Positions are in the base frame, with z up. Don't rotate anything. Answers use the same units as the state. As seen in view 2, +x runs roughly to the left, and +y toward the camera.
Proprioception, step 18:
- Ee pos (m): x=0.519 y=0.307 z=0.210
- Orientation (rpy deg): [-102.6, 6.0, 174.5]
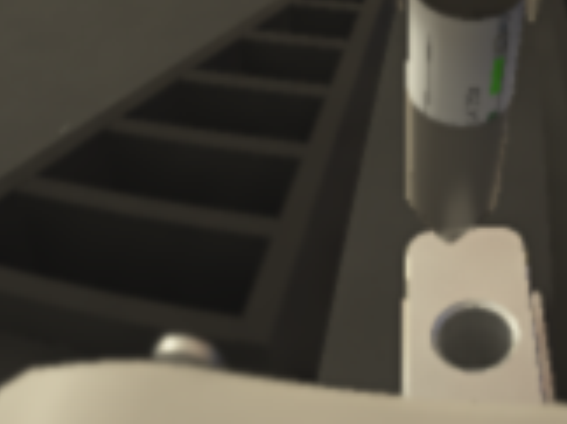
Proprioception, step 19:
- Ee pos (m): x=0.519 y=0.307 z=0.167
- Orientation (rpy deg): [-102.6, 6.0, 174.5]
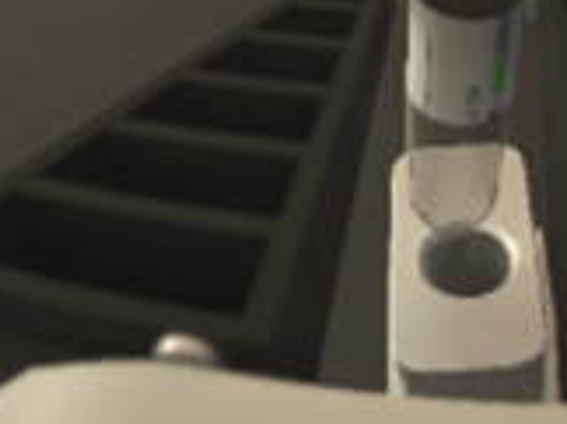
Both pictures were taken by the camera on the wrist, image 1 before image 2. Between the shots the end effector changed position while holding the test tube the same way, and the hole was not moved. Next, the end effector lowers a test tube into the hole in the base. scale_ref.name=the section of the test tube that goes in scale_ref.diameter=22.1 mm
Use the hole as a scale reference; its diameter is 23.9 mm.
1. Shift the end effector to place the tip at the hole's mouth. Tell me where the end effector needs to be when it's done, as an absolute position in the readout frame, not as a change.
x=0.514 y=0.306 z=0.154
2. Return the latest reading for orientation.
[-102.6, 6.0, 174.5]
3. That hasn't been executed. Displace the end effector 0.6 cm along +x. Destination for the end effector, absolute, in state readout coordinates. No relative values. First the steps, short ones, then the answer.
Now at x=0.519 y=0.307 z=0.167
Move by x=0.006 y=0.000 z=0.000
x: 0.519 + 0.006 = 0.525
y: 0.307 + 0.000 = 0.307
z: 0.167 + 0.000 = 0.167
So: x=0.525 y=0.307 z=0.167
